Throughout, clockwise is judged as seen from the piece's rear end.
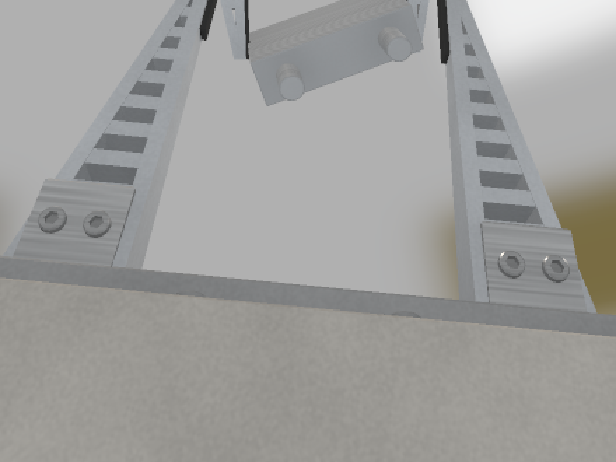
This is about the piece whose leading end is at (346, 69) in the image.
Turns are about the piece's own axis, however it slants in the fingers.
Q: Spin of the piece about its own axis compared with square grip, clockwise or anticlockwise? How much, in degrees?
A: Clockwise, 19°
